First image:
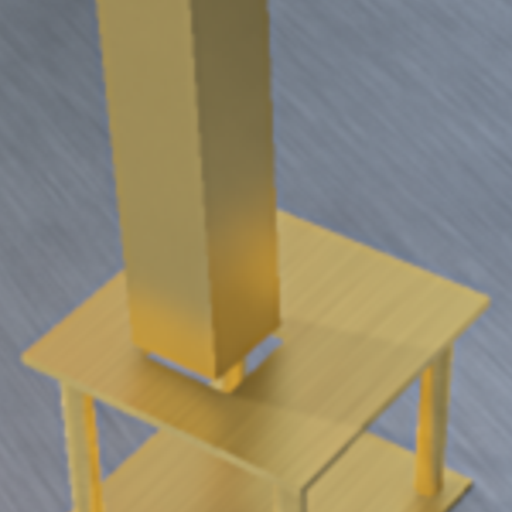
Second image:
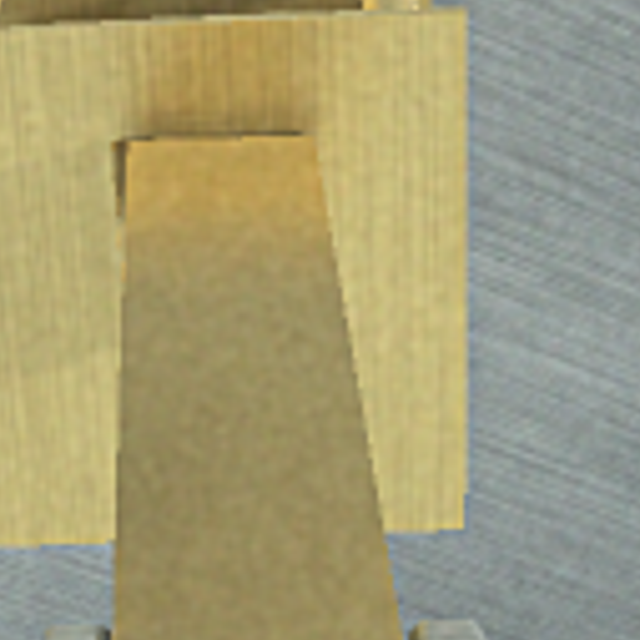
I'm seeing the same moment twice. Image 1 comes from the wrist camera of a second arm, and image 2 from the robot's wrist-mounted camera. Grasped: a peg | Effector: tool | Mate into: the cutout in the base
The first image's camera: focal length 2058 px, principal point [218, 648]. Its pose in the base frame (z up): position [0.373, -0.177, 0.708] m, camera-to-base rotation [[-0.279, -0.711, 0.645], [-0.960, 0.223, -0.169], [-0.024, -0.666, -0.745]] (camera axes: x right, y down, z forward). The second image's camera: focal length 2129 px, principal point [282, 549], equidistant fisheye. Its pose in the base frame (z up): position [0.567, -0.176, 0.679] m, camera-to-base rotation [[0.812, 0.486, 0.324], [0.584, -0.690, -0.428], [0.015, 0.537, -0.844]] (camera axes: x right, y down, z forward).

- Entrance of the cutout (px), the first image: [215, 344]
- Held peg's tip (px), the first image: [206, 334]
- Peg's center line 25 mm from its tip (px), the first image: [196, 196]
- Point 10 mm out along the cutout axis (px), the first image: [213, 291]
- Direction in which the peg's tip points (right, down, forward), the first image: [0.05, 0.68, 0.73]
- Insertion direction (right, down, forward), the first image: [0.02, 0.67, 0.75]
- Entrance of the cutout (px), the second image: [209, 221]
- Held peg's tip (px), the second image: [222, 222]
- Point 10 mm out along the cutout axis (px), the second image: [208, 268]
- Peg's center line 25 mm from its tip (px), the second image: [231, 351]
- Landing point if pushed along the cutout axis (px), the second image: [222, 215]
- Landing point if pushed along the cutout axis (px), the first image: [207, 343]
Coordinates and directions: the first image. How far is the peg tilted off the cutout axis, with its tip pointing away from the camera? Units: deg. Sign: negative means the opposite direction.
-1
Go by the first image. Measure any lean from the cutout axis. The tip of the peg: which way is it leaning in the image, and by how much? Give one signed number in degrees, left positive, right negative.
-2°
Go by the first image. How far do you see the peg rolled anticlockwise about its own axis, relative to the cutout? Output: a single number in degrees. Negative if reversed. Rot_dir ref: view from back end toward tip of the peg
-2
